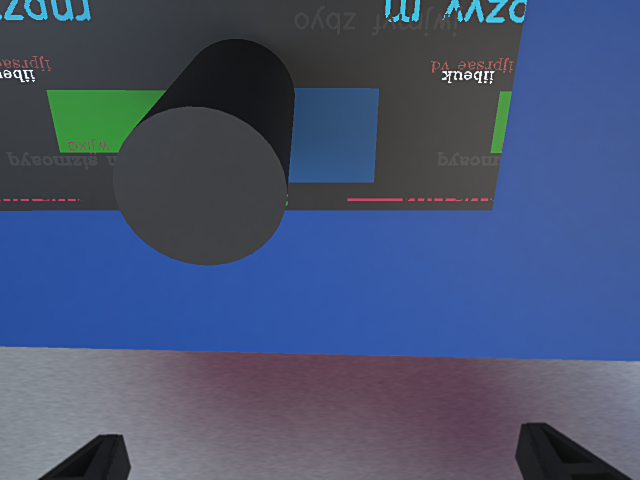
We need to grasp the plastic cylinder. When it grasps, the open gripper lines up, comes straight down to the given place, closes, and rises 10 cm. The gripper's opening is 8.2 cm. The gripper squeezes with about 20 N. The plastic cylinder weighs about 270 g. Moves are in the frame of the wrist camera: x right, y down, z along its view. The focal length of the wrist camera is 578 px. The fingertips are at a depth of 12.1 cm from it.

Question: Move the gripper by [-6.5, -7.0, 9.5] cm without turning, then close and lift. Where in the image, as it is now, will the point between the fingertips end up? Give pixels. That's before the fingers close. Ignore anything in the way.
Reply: [147, 167]

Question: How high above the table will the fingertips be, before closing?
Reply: 9.0 cm

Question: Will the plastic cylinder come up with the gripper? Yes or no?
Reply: No
